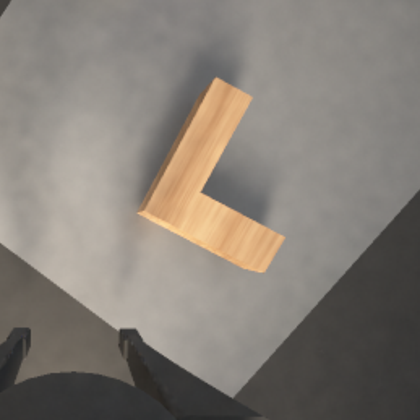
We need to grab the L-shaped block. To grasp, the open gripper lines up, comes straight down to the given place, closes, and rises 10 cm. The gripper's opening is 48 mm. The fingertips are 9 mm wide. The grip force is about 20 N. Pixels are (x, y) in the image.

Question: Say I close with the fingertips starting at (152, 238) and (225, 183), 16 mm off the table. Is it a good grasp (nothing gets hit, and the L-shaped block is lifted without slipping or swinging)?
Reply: Yes
